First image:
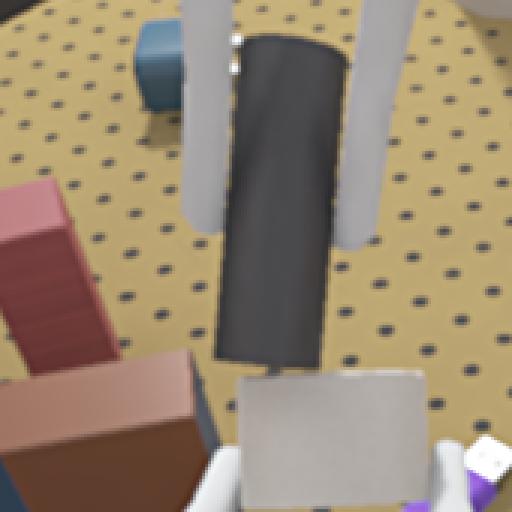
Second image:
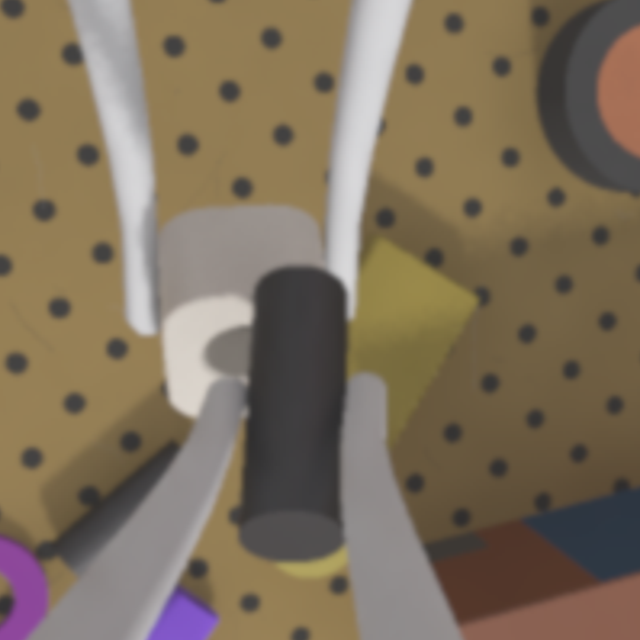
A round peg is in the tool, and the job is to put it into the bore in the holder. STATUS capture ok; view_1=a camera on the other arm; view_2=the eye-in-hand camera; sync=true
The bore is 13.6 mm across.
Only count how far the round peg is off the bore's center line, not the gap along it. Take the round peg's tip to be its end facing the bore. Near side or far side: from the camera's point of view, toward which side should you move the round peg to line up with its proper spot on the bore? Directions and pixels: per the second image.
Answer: Far side
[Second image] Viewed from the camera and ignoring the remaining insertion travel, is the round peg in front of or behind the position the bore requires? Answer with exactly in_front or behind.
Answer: in_front
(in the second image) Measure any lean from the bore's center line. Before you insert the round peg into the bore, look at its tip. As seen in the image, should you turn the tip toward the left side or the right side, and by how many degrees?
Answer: The left side, 7 degrees
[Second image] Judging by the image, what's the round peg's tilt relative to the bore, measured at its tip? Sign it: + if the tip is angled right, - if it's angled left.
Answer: 7°
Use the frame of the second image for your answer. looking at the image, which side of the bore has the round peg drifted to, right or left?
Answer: right
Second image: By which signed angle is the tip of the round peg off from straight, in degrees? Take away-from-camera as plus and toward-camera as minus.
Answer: +2°
